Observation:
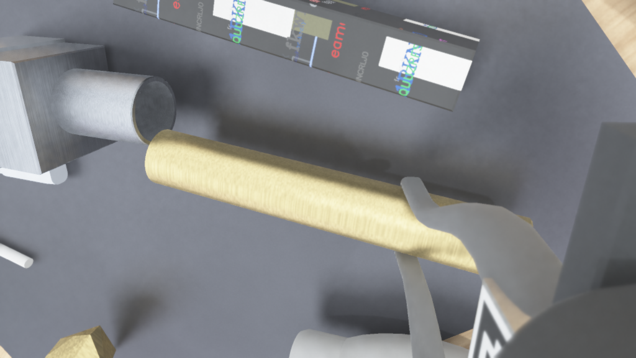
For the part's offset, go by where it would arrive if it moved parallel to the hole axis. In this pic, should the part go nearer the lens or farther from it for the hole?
Nearer

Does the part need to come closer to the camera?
Yes.

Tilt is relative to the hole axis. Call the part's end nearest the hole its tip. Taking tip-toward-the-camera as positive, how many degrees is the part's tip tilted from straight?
2 degrees

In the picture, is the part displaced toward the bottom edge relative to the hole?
Yes

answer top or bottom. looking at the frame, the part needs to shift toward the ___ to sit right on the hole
top

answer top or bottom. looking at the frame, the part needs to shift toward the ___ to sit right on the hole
top

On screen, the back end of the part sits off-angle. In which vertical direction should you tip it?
Up
